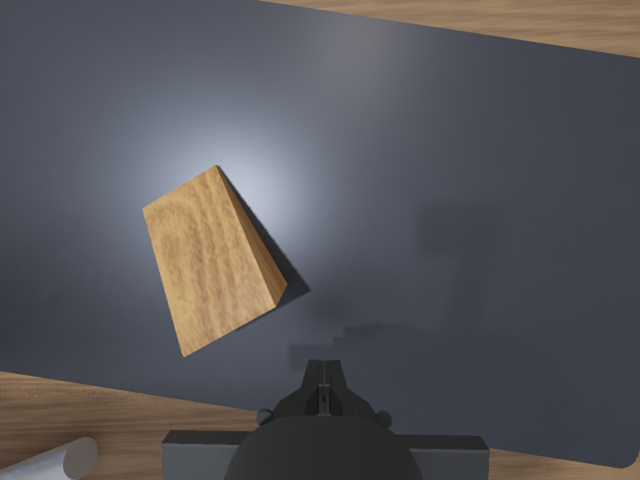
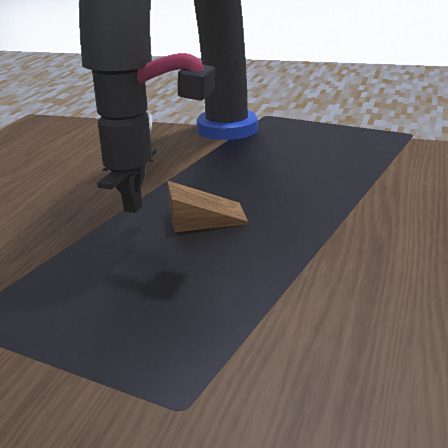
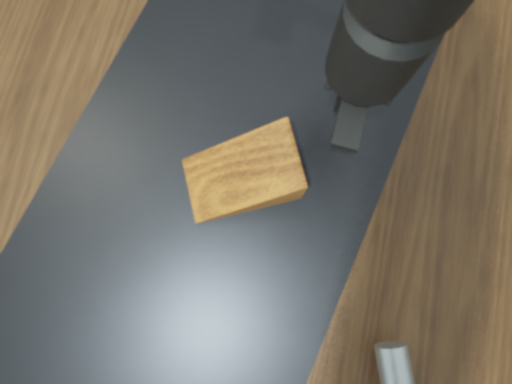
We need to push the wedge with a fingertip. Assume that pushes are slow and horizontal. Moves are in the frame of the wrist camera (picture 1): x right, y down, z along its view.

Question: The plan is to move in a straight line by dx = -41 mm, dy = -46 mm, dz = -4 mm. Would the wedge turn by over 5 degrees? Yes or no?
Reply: Yes
